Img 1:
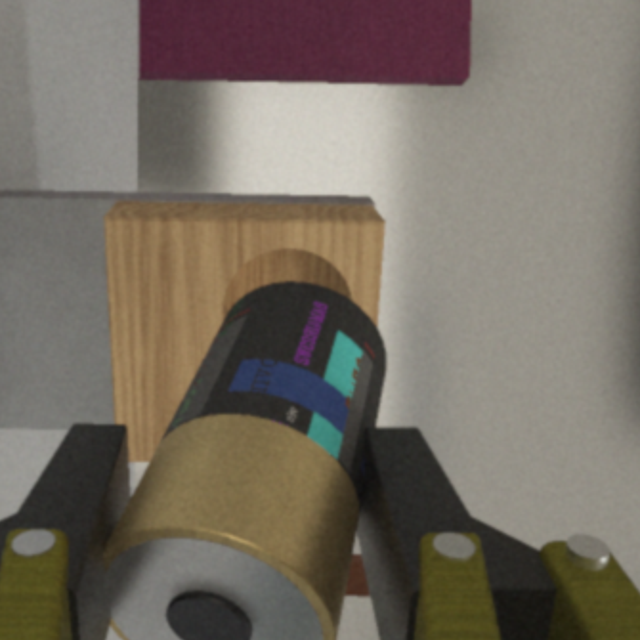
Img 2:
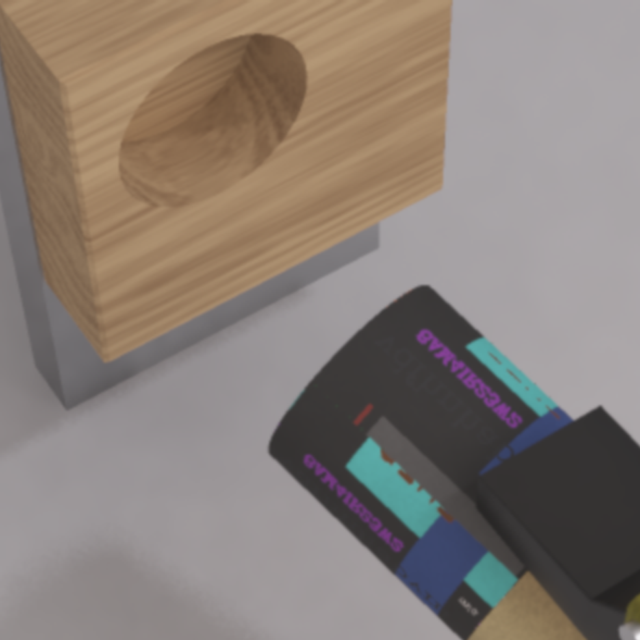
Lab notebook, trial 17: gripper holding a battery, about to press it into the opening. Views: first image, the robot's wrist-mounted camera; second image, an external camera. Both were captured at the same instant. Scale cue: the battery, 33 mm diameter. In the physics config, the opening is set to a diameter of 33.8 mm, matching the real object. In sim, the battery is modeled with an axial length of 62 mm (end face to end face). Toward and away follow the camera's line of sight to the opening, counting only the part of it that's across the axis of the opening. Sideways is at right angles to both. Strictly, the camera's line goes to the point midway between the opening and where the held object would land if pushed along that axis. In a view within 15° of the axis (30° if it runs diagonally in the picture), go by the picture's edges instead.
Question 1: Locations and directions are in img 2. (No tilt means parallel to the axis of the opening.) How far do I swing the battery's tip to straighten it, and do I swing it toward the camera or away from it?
18°, away from the camera

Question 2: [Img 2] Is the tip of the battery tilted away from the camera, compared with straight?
No

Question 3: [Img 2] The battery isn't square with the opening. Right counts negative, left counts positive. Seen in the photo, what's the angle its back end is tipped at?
-8°

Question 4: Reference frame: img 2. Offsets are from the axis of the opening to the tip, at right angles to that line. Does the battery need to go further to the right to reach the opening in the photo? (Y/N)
Y
